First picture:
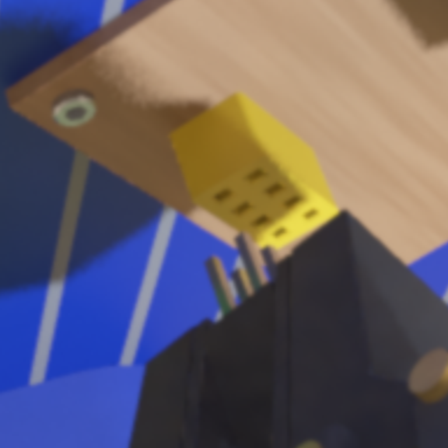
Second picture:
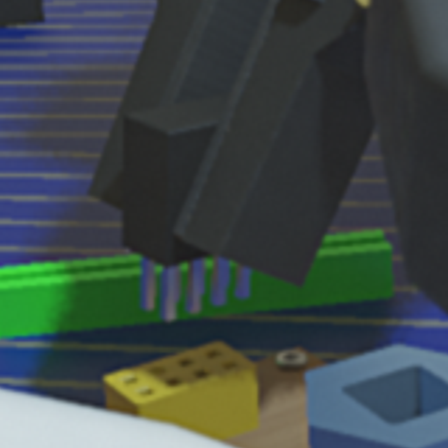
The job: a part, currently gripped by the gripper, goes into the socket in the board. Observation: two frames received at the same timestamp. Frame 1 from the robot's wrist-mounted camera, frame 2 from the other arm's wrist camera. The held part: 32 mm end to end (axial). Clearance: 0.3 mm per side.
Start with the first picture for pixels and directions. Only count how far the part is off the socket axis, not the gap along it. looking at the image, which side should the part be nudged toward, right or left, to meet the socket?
right
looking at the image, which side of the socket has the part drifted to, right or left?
left
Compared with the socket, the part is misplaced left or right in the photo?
Left
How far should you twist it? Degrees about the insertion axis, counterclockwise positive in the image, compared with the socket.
-8
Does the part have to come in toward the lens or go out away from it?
out
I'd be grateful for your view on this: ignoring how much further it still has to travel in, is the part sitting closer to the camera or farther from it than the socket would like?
closer
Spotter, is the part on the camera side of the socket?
Yes
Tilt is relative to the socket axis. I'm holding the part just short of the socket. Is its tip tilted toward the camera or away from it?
Away from the camera.
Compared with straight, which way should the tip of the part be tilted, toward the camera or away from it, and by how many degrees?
Toward the camera, 5°
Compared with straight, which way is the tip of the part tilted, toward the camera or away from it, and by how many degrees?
Away from the camera, 5°
